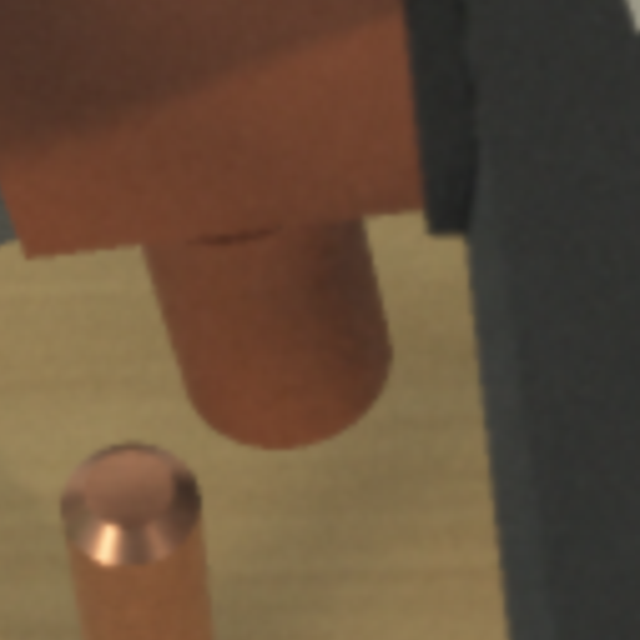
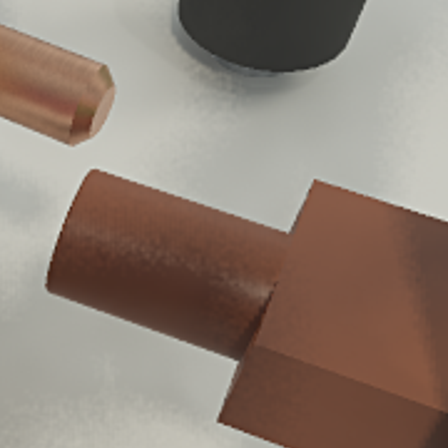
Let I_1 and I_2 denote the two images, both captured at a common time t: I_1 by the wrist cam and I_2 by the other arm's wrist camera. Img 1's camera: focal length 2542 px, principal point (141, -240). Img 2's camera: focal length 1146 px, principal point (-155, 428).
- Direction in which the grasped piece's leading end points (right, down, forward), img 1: [0.19, 0.74, 0.64]
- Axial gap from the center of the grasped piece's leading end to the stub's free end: 3 mm
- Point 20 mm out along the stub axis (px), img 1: (105, 314)
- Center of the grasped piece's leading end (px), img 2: (69, 230)

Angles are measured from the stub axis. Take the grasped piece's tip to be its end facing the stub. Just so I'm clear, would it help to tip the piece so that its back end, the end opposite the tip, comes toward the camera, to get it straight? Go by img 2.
Yes
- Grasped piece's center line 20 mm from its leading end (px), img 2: (240, 290)
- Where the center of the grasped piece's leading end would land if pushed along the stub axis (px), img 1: (288, 384)

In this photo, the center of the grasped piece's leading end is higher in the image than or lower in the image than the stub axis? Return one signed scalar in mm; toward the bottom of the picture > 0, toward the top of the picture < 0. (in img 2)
13
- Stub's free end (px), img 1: (128, 489)
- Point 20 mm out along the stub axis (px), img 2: (269, 179)

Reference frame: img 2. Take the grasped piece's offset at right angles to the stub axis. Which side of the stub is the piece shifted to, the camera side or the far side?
The camera side, 3 mm.

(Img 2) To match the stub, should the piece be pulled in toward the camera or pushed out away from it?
Pushed out
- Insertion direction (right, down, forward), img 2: [-0.84, -0.45, 0.31]

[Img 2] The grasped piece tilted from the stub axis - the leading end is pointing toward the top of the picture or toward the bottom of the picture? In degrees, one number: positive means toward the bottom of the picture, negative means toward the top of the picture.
4

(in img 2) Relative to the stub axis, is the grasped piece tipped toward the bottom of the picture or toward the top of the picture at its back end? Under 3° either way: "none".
Up
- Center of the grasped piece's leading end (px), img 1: (287, 361)
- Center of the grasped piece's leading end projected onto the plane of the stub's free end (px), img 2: (46, 220)
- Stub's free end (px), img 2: (102, 112)
